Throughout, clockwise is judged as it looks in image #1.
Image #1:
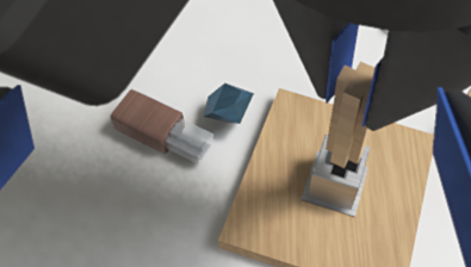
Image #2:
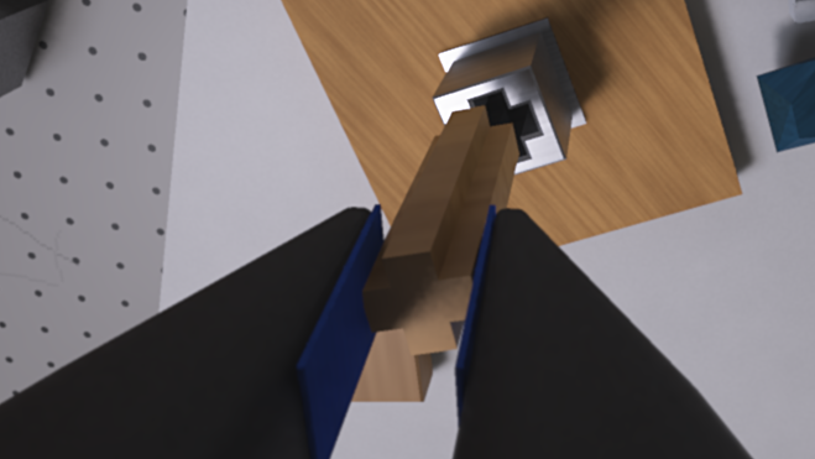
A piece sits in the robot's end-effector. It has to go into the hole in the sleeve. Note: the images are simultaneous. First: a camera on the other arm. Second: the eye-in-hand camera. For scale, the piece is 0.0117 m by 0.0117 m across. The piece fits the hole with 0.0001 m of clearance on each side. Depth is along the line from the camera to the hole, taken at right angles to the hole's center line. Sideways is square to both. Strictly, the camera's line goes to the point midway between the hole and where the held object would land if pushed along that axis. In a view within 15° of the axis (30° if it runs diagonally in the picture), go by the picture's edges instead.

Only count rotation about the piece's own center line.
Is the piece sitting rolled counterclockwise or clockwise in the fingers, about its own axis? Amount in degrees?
11 deg counterclockwise
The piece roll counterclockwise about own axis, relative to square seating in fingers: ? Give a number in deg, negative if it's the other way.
11
